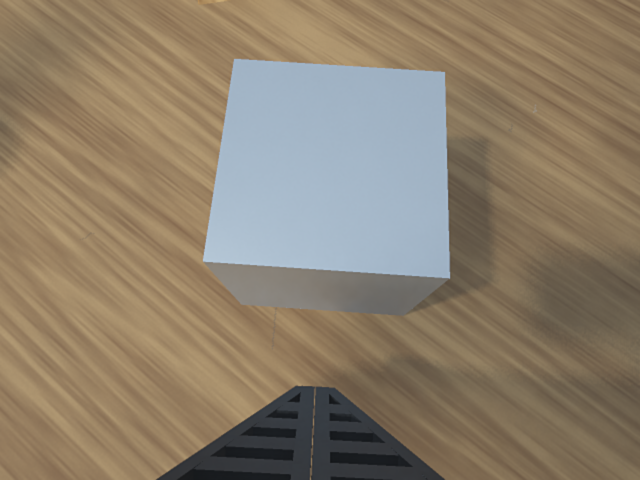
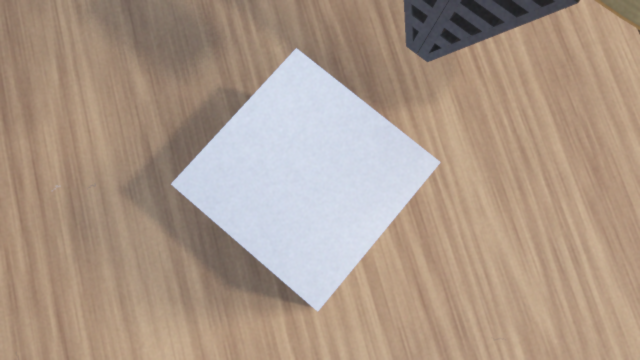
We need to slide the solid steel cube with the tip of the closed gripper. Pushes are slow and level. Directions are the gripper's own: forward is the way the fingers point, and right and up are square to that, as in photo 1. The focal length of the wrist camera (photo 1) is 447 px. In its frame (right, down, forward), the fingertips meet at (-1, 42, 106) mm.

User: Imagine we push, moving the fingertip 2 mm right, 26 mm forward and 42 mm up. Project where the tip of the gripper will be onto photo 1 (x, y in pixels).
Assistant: (329, 221)

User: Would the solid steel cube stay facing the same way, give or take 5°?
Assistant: Yes
